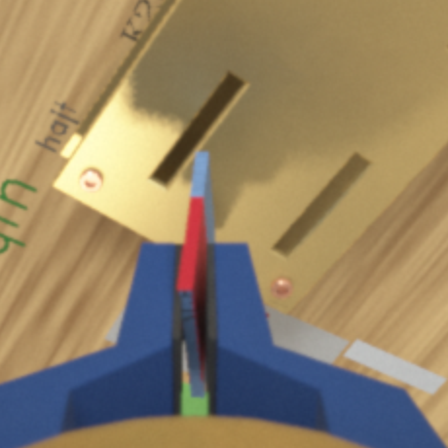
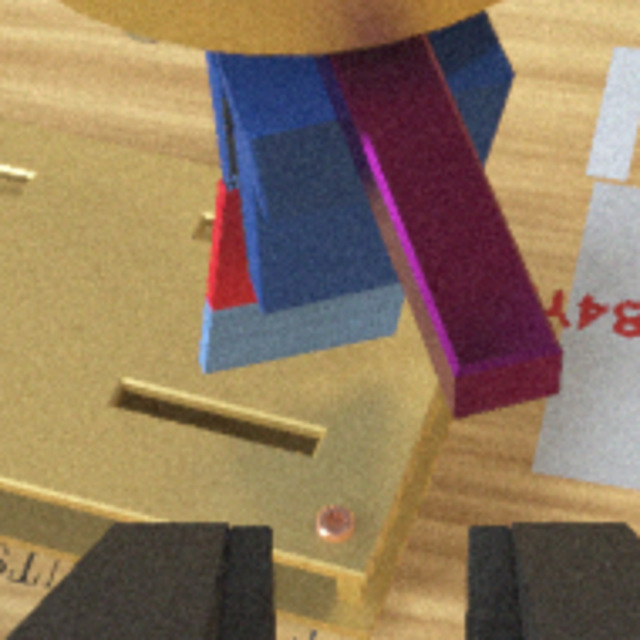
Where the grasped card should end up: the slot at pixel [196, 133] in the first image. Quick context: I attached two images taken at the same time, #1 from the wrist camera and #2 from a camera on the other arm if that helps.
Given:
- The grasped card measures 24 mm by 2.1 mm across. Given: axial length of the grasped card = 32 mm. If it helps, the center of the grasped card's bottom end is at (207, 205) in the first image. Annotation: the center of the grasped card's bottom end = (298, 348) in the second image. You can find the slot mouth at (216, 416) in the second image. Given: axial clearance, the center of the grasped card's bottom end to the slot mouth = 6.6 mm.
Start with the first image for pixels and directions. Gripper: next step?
Tilt the grasped card's back end 4.9° right and 8.2° towards the camera, pivoting on its leading end. Roll it 38.1° clockwise, as seen from its back end. Move the grasped card 0.2 cm left and 1.1 cm towards the camera. Then push it straight in.
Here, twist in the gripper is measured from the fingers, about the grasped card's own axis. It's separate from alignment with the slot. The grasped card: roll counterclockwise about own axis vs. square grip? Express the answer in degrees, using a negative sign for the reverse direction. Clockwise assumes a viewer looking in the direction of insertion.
4.4
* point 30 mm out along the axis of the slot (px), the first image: (196, 225)
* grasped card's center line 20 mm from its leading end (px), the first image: (198, 287)
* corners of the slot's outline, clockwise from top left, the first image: (229, 73), (246, 84), (166, 189), (149, 179)
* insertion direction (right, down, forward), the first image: [0.00, -0.47, 0.88]
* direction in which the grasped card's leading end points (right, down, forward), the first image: [0.08, -0.59, 0.80]
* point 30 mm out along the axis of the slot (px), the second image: (191, 246)
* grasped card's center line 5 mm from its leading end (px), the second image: (302, 322)
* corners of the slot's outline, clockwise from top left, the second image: (123, 380), (322, 430), (312, 454), (112, 403)
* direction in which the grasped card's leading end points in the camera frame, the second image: [-0.14, 0.49, 0.86]
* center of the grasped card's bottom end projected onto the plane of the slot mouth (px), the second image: (301, 383)
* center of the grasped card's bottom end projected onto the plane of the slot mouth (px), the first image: (206, 186)
